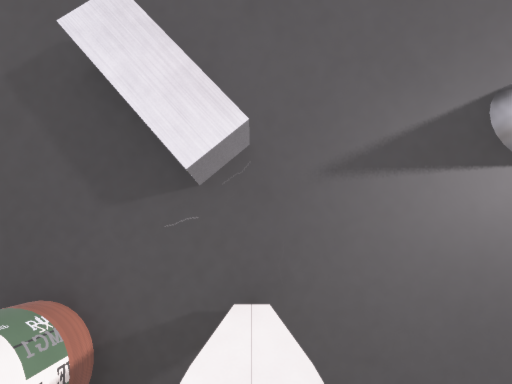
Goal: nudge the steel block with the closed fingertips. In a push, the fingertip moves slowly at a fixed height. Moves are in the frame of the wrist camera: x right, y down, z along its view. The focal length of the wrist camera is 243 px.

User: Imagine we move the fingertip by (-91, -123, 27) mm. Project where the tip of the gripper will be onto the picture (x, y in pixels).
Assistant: (86, 63)

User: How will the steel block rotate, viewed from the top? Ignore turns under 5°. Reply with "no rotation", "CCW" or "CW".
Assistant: no rotation

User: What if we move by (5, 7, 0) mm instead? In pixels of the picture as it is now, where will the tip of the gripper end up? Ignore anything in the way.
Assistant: (263, 328)

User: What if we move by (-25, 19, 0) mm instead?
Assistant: (195, 354)

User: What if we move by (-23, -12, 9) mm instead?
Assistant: (204, 276)
